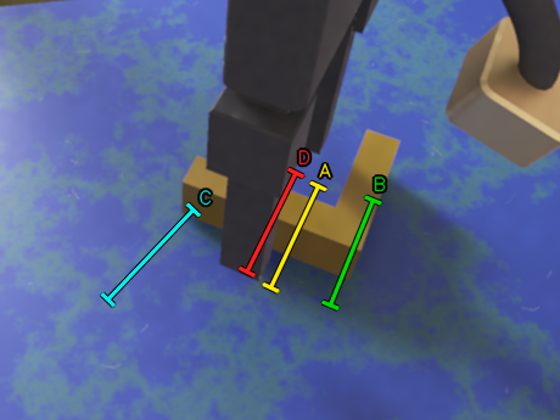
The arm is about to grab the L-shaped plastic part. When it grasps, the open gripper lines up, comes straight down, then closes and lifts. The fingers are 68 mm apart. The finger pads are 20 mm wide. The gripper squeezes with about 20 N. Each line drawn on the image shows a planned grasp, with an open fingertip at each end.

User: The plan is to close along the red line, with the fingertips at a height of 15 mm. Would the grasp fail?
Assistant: No.
